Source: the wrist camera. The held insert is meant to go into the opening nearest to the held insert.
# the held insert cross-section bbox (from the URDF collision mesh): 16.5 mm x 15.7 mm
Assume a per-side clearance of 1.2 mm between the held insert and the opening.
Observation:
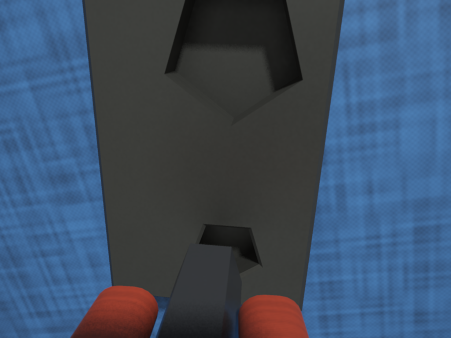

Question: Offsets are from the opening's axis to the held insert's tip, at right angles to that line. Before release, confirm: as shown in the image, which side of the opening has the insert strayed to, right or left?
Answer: Left
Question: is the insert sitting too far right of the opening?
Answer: no
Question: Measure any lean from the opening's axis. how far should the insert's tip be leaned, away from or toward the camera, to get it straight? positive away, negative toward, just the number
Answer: -3°
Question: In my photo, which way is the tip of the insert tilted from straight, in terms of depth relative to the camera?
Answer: Away from the camera
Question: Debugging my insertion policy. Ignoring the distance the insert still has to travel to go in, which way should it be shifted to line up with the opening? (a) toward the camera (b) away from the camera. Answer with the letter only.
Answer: b
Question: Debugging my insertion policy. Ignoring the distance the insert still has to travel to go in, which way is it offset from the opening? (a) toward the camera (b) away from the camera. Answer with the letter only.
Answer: a
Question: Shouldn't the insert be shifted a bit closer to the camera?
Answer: No
